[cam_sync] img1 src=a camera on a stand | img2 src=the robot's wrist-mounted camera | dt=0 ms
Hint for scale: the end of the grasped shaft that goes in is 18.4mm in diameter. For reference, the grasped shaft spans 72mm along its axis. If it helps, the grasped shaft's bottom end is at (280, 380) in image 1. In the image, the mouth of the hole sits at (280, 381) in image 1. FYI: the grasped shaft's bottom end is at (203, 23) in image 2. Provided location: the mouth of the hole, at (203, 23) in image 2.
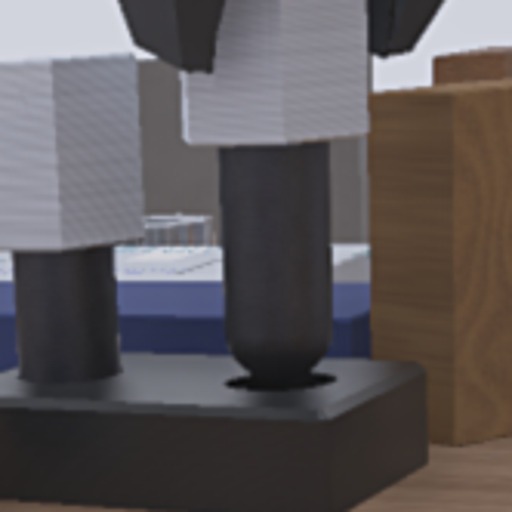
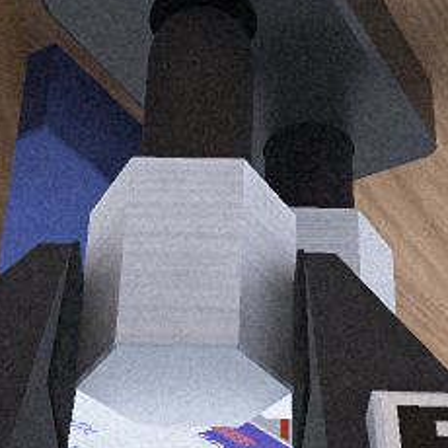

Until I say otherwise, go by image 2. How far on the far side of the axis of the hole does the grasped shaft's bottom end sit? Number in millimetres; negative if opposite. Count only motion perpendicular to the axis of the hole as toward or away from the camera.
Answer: 0
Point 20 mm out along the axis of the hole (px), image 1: (276, 262)
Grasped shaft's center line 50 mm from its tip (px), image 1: (271, 76)
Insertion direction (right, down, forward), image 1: [0.07, 0.96, 0.27]
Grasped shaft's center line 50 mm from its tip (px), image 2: (190, 265)
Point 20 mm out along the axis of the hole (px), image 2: (198, 112)
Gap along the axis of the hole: 0 mm
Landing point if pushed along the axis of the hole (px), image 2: (203, 23)
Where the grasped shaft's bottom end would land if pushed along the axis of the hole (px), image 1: (280, 381)
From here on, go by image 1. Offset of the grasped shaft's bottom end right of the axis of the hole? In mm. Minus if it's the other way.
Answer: 0
